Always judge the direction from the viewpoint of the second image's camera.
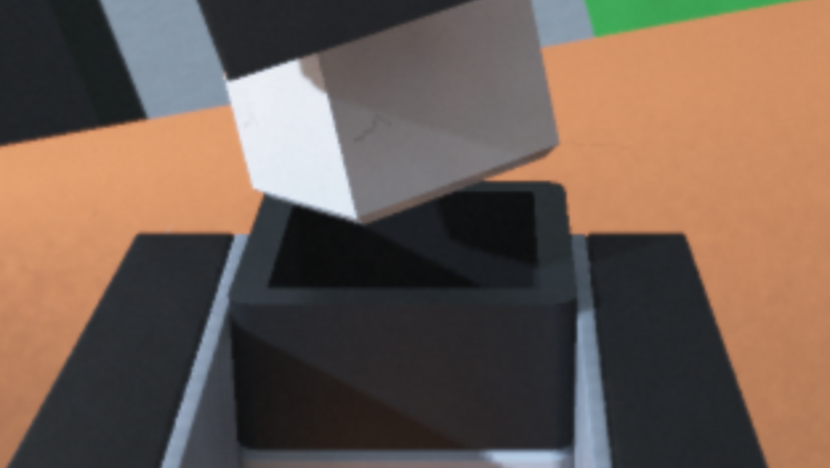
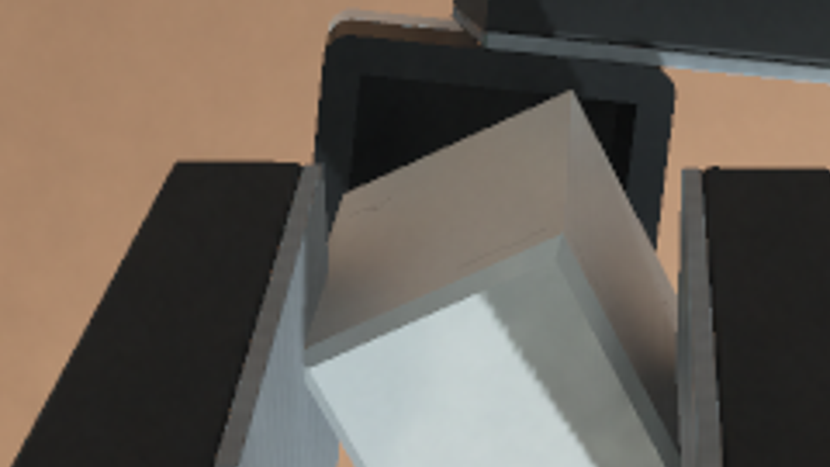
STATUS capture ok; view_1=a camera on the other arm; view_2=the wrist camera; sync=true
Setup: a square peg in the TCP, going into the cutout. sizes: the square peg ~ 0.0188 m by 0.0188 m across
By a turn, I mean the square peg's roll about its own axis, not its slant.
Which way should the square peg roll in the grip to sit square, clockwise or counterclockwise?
clockwise
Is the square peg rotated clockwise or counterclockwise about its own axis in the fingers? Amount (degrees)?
counterclockwise, 26.3°
